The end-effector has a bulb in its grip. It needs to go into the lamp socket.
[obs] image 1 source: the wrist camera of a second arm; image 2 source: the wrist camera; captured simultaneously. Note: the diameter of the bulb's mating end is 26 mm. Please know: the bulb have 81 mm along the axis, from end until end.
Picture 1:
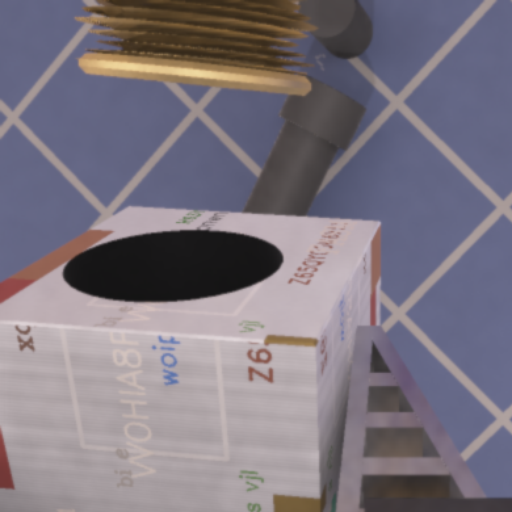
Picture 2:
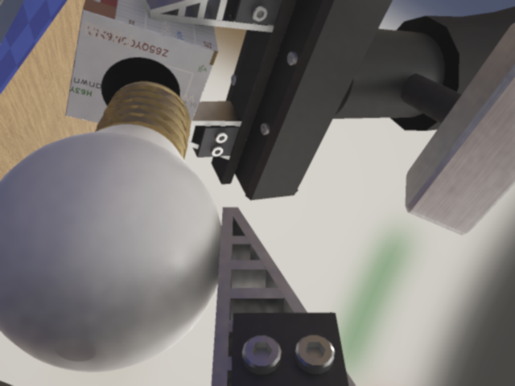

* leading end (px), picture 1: (199, 85)
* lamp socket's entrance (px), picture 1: (177, 261)
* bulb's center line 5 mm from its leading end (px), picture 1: (200, 38)
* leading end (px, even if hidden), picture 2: (150, 117)
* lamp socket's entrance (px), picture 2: (141, 92)
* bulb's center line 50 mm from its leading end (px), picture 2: (114, 228)
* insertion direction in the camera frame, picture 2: [-0.15, -0.70, 0.70]
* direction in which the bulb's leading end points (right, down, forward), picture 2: [-0.02, -0.63, 0.78]
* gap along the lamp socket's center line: 22 mm
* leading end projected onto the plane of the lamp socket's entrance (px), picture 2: (151, 79)
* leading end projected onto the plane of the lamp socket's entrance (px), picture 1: (215, 270)

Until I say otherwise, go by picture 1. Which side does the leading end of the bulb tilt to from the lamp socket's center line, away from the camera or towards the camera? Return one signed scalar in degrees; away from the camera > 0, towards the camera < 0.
-7

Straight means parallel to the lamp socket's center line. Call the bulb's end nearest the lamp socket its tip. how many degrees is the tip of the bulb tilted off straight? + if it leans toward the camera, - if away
+7°

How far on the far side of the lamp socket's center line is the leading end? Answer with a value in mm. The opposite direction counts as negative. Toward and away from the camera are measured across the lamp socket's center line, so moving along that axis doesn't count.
-4

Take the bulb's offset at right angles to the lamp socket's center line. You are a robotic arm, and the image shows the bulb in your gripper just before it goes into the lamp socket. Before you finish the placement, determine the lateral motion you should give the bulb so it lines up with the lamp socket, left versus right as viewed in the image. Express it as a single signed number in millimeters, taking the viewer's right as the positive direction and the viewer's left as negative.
-5 mm

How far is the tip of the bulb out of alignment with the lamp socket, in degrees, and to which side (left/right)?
6 degrees, left

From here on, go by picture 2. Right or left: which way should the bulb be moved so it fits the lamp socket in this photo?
left

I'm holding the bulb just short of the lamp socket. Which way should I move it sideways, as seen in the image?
Left.
